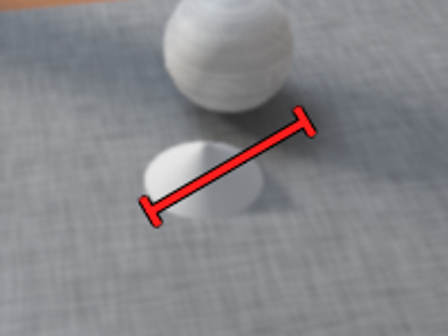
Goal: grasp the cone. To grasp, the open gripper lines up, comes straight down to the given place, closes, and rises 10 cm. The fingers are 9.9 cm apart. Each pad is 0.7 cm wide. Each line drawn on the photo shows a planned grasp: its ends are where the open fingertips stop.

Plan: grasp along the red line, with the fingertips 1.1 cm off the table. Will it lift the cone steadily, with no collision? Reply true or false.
false
